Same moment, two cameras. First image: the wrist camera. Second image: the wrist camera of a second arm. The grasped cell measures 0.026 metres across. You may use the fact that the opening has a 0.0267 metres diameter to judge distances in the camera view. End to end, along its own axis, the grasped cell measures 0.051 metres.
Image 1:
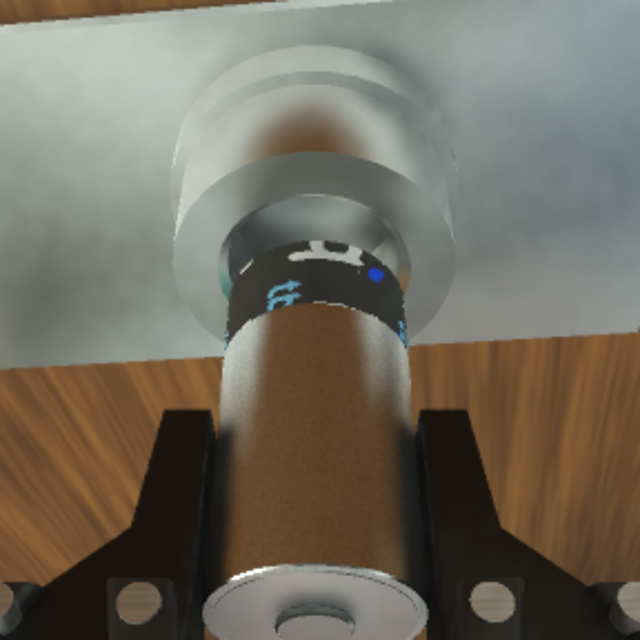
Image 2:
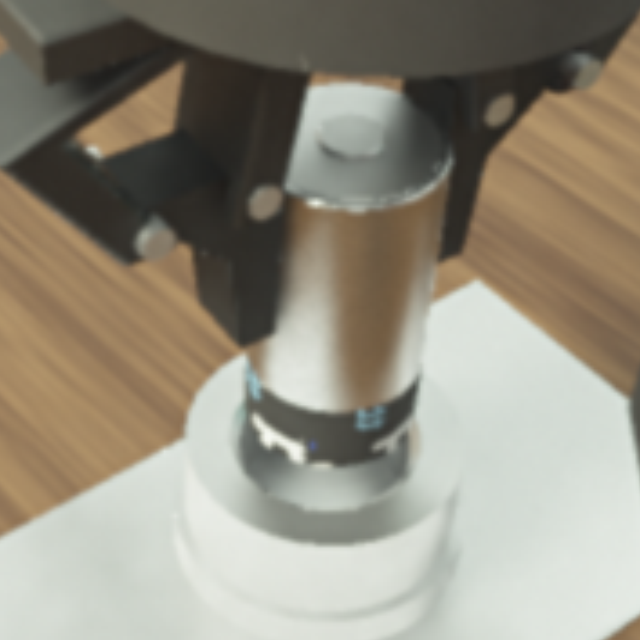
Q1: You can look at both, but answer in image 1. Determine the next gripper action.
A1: It's lined up and straight, so push it straight in.
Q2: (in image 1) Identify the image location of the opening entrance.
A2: (314,274)
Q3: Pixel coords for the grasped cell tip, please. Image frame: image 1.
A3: (316,307)
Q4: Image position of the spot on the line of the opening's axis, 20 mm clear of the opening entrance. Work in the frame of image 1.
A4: (314,372)
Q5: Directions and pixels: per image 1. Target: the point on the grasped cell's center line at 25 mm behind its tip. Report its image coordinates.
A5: (315,443)
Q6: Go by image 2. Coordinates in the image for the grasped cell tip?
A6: (329,403)
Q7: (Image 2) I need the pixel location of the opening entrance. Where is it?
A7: (325,436)
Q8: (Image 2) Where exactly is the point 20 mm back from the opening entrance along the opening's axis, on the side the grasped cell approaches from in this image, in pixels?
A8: (333,345)
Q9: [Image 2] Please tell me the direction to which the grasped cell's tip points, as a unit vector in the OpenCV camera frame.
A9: [-0.01, 0.69, 0.72]
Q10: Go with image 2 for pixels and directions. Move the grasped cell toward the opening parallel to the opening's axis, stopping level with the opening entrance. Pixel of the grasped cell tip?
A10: (327,435)
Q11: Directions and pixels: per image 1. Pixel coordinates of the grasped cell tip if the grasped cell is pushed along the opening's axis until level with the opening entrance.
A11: (316,274)
